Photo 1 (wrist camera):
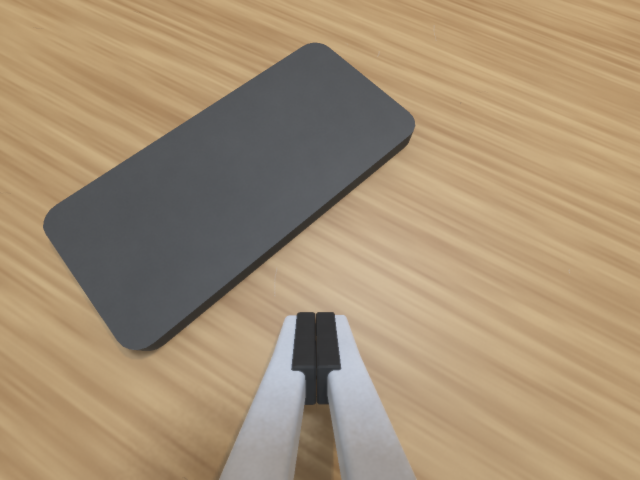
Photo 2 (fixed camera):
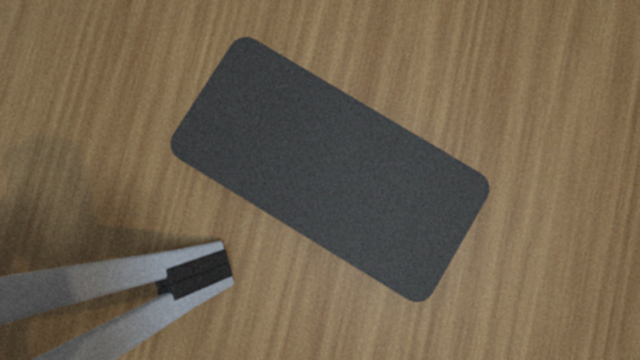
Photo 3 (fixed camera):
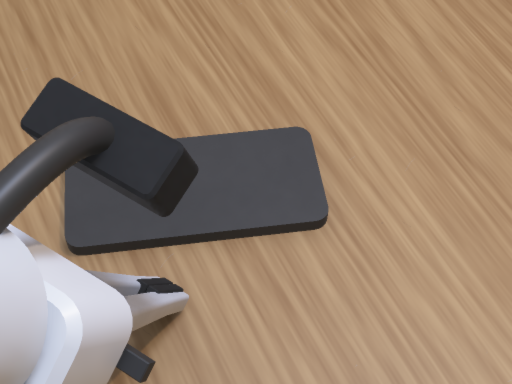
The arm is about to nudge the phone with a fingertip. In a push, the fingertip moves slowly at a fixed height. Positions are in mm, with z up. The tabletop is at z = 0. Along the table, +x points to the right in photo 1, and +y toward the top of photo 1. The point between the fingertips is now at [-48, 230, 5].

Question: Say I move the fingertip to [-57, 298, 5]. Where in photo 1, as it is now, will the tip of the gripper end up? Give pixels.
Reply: [295, 167]

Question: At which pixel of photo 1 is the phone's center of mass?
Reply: [243, 173]

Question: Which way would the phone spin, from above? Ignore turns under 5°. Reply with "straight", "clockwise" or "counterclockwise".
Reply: counterclockwise

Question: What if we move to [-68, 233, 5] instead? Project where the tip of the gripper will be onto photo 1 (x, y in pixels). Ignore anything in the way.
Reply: [261, 320]

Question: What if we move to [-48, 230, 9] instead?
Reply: [315, 326]
